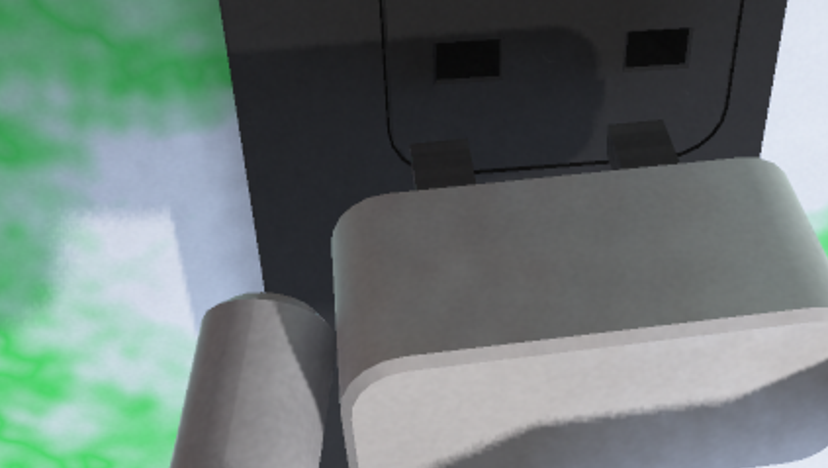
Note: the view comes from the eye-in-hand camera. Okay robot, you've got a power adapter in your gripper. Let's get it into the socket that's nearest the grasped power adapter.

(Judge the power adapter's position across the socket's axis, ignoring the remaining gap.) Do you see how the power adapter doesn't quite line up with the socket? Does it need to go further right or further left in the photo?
It needs to go further right.

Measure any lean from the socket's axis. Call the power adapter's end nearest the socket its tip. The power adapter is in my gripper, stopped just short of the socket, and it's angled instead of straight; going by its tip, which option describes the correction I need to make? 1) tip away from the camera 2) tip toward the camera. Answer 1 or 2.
2

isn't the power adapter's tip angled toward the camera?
no

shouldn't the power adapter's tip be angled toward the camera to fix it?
yes

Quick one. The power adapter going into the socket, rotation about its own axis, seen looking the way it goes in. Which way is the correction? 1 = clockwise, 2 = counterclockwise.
1

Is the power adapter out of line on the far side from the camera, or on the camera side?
On the far side from the camera, 4.2 mm.

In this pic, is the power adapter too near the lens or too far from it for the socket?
Too far

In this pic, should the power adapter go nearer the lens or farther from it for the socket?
Nearer
